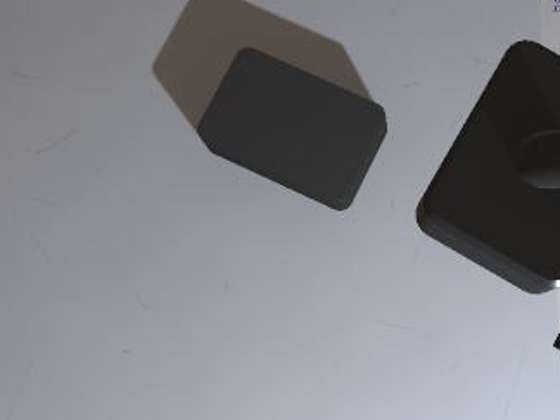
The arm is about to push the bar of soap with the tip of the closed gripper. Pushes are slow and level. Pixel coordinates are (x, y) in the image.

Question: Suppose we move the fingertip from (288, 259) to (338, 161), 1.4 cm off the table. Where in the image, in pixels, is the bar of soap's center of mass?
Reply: (294, 129)

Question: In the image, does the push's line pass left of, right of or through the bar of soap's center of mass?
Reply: Right of it

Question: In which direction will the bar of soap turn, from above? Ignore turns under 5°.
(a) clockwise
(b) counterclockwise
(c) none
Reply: b
